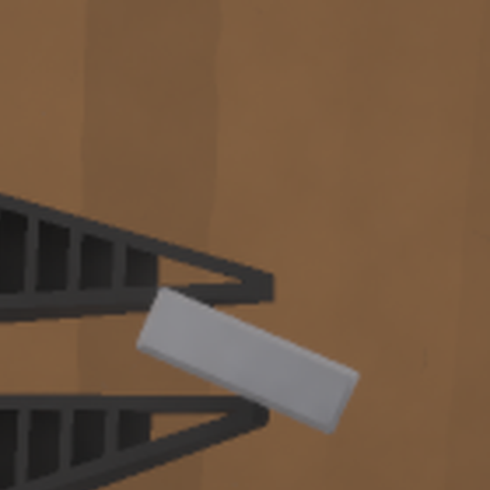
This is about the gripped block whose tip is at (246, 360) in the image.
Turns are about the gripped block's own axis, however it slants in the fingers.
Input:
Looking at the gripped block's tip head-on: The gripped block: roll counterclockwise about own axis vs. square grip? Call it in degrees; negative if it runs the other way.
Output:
-22
